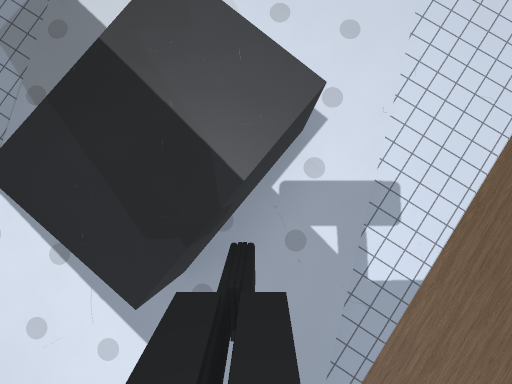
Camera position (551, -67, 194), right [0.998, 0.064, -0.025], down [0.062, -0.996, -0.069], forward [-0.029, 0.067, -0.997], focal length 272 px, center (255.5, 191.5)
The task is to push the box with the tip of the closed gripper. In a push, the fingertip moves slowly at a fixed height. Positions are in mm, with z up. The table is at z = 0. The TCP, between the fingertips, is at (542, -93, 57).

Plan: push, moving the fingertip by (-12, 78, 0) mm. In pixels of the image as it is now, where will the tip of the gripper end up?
(230, 108)

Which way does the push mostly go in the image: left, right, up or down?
up

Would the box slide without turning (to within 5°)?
No

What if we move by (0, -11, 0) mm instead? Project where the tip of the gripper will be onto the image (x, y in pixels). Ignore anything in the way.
(241, 284)

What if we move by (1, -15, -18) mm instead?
(246, 284)

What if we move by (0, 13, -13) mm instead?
(246, 235)
